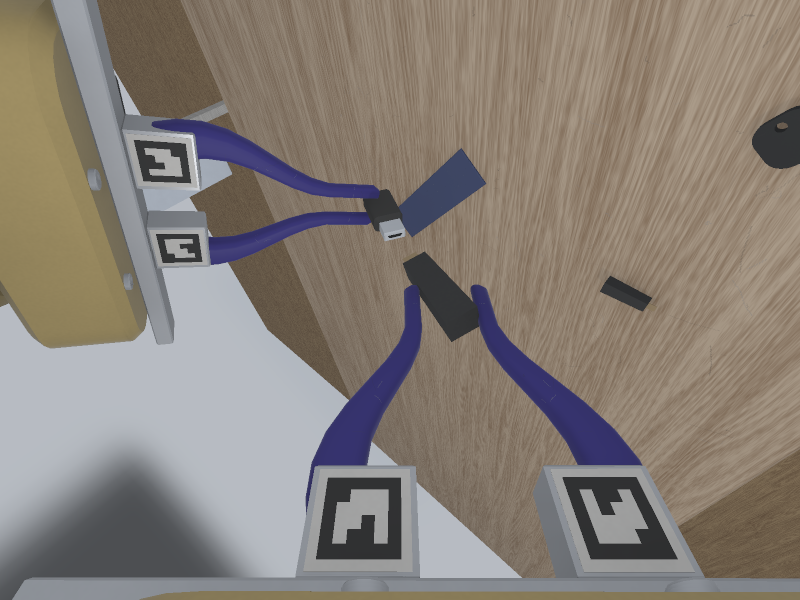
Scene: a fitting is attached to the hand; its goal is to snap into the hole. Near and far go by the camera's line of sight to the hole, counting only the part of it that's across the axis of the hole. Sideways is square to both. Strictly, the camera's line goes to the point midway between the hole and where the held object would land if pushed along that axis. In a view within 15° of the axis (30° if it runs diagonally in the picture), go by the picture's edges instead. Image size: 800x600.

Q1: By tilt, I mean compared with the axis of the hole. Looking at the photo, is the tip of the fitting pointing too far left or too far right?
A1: It's pointing too far left.

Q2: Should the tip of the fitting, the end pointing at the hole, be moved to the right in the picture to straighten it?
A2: Yes

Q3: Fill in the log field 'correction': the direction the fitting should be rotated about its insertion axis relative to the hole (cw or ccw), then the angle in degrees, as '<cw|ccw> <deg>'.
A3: cw 13

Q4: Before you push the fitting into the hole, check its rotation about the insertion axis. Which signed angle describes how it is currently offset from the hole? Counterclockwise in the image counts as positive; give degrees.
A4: +13°
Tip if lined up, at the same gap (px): (408, 262)

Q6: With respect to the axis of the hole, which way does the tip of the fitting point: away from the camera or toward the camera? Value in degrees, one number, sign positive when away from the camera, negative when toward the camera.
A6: 5

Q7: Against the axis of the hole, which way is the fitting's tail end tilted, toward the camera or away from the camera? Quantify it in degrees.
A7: Toward, 5 deg
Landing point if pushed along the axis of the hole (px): (395, 229)
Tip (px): (409, 256)
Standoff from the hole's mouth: 14.1 mm

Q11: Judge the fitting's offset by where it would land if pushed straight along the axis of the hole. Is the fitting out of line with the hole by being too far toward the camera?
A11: Yes

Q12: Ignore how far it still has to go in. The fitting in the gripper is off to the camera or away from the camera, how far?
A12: To the camera, 2.7 mm.
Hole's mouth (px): (395, 235)
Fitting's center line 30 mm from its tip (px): (457, 316)
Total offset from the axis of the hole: 2.9 mm
